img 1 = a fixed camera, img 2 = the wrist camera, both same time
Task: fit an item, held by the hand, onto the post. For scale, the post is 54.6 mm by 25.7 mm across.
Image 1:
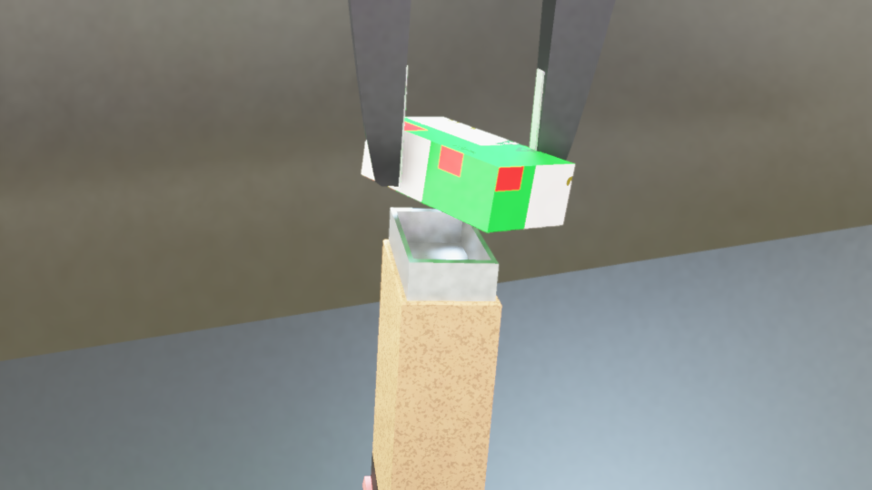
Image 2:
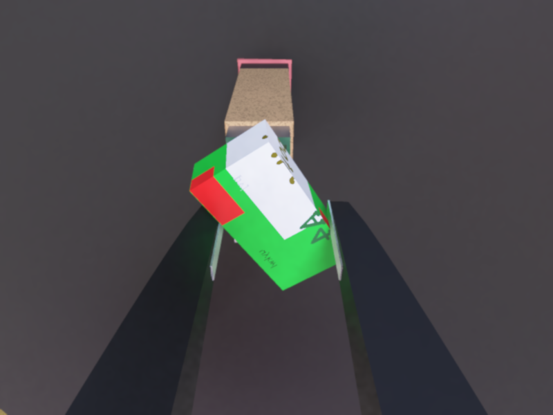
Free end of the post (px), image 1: [440, 233]
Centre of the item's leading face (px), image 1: [458, 199]
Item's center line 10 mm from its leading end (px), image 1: [463, 168]
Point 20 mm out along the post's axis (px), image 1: [444, 171]
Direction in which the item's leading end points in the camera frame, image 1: [-0.15, 0.94, 0.30]
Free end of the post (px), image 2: [259, 195]
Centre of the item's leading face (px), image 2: [272, 198]
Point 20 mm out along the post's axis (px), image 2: [257, 223]
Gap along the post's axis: 9.9 mm
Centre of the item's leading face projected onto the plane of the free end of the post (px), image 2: [272, 185]
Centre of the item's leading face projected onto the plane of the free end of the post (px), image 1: [456, 229]
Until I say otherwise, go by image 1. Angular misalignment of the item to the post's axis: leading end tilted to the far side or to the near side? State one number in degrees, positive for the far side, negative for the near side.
-0.9
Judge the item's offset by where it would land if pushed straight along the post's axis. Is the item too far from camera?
Yes
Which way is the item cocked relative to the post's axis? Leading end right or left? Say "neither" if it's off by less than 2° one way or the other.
Left
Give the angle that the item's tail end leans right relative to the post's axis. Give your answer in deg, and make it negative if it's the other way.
4.9
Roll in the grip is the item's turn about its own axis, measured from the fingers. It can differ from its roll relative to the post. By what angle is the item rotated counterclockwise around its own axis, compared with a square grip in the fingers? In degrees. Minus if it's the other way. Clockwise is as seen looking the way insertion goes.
31.8
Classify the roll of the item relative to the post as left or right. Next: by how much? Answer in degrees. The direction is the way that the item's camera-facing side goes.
31.8° right
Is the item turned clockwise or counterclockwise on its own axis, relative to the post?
Counterclockwise
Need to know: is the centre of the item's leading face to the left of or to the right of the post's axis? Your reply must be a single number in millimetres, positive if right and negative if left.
4.8
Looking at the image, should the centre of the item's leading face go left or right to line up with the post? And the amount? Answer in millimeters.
4.8 mm left
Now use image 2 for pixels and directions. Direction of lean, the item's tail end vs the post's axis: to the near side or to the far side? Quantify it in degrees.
0.3° to the near side
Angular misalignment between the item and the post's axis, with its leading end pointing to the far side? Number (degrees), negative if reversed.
0.3
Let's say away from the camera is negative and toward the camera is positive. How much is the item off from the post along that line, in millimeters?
+5.3 mm
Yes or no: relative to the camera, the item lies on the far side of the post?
No
